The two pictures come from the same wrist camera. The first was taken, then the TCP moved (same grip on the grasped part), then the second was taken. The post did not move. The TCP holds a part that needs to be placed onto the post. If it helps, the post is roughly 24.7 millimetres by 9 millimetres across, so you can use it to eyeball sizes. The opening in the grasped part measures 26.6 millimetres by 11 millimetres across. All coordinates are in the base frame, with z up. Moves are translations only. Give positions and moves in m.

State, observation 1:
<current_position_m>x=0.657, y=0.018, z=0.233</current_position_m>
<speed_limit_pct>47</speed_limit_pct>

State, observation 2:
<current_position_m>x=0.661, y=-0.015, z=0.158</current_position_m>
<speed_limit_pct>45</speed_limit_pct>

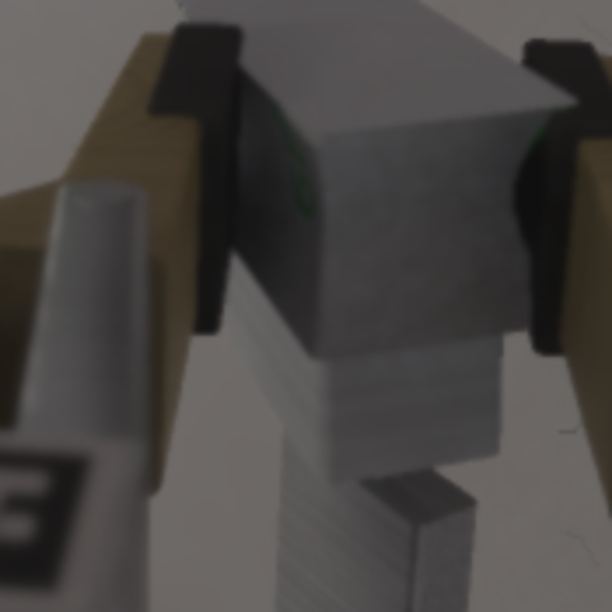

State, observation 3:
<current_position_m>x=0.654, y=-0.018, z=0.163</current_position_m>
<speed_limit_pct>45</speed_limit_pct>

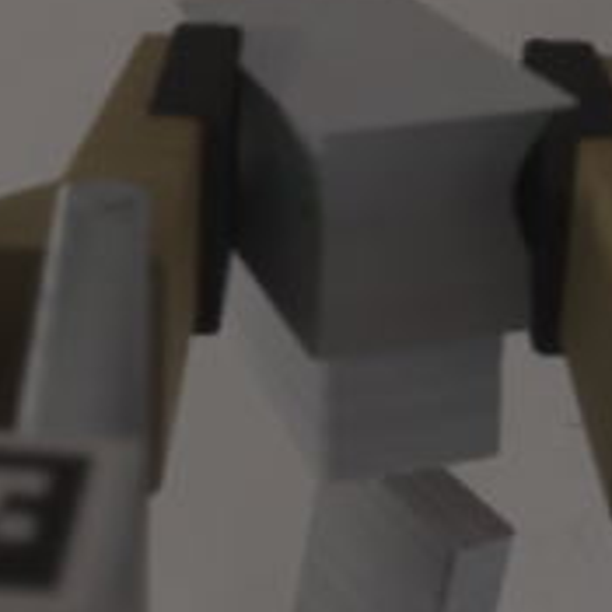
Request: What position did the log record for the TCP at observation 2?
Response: x=0.661, y=-0.015, z=0.158
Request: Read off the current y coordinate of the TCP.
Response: -0.018 m
